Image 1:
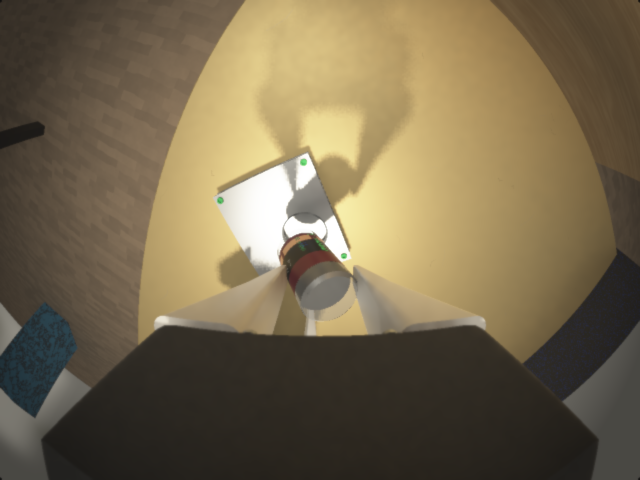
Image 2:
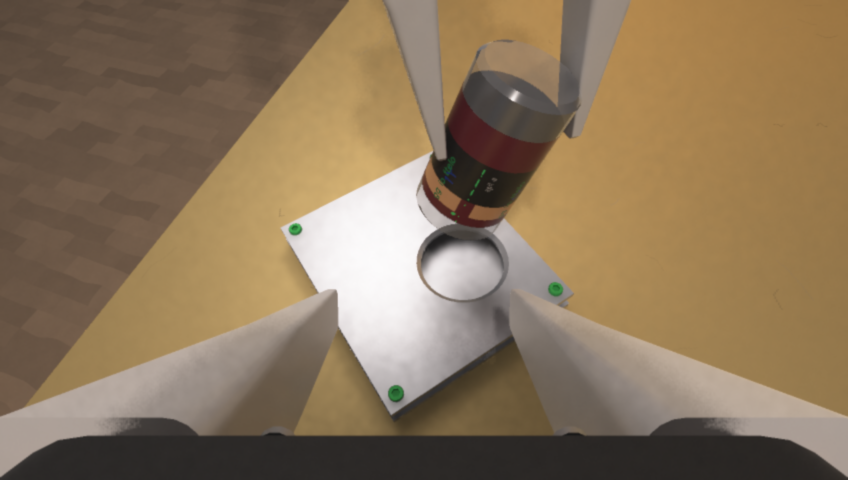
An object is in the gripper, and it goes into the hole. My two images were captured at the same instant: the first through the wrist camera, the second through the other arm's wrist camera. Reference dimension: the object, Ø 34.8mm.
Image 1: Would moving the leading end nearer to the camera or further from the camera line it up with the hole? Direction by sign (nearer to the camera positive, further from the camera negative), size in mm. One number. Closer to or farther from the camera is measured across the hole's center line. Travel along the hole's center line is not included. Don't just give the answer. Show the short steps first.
Image 1: leading end at (299, 248), hole at (304, 233)
Image 2: leading end at (457, 207), hole at (462, 260)
Let g be the gap along the axis, d the offset away from image 1's camera, and s the offset to the right in image 1
s ≈ -2.8 mm
In image 1 it looks 11.6 mm out along the axis: 0.45 g + 0.89 d + 0.01 s = 11.6
In image 2 it looks 20.6 mm out along the axis: 0.52 g - 0.85 d + 0.11 s = 20.6
Solving: g = 33.7 mm, d = -4.0 mm
Answer: -4.0

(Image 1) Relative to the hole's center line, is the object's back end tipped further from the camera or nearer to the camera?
nearer

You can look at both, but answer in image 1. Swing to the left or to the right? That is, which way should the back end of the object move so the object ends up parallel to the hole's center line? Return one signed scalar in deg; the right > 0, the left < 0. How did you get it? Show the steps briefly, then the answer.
Leading end at (299, 248)
50 mm back along its center line: (323, 287)
If it were straight, that would be at (293, 292)
The difference has a component of 29.9 px to the right
At about 1.73 px/mm, that's 29.9 / 1.73 = 17.3 mm
Its back end leans asin(17.3 / 50) = 20° that way, so its leading end points to the left
Answer: -20
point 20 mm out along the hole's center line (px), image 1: (303, 245)
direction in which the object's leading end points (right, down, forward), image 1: [-0.35, -0.42, 0.84]
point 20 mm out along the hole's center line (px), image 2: (463, 235)
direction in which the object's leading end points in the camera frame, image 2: [-0.31, 0.60, 0.74]
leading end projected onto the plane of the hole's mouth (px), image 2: (455, 253)
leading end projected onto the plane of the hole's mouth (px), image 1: (302, 229)

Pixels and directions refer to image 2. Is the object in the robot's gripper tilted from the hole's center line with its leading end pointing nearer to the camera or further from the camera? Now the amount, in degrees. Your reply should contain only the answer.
nearer, 7 degrees

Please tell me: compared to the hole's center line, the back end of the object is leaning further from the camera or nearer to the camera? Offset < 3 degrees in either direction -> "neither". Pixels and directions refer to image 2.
further
